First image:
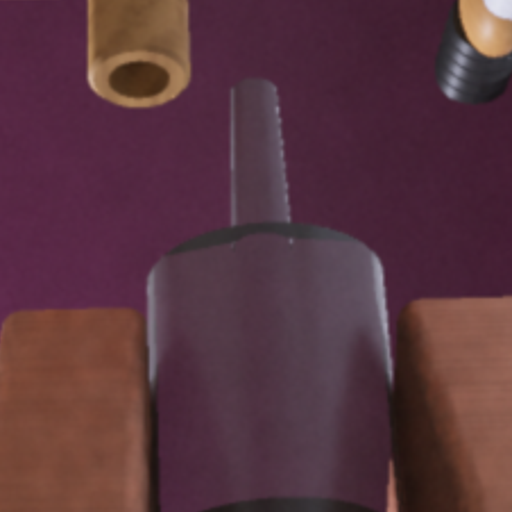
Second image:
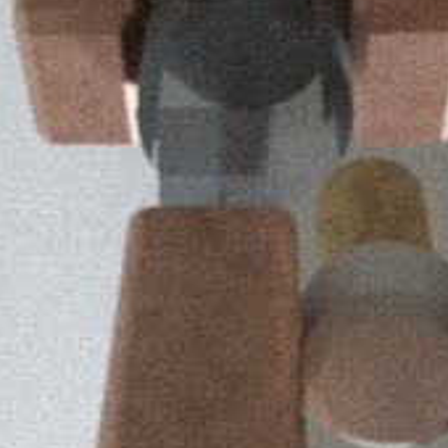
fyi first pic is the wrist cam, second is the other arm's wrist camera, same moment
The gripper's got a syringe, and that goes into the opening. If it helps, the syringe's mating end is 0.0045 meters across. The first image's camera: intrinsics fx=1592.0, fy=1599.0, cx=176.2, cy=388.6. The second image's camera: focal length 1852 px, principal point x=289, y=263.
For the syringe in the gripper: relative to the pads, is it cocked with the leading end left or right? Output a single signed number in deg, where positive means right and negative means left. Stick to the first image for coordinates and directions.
0
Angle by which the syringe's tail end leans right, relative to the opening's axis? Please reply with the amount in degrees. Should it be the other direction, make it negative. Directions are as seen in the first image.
0
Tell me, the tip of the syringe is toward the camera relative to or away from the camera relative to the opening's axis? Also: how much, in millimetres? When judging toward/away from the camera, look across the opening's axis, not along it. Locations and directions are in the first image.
away, 0.7 mm
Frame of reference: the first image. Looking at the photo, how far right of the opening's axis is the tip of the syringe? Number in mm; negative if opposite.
9.0
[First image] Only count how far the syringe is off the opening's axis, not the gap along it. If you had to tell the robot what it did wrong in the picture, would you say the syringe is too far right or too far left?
I'd say it's too far right.
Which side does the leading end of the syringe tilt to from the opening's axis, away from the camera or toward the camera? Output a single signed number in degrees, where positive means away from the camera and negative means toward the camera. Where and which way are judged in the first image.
0
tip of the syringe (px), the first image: x=253, y=91
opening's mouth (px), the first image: x=139, y=80
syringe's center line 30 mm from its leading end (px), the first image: x=273, y=438
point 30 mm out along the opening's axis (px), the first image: x=146, y=425
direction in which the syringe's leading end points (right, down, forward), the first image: [-0.03, -0.90, 0.43]
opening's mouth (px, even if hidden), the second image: x=370, y=207
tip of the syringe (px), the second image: x=243, y=208
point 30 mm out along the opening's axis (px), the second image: x=351, y=56
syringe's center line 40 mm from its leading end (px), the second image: x=246, y=18
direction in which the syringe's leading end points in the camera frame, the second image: [0.01, 0.46, -0.89]
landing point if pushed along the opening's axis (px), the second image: x=242, y=214
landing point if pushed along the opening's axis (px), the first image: x=252, y=80
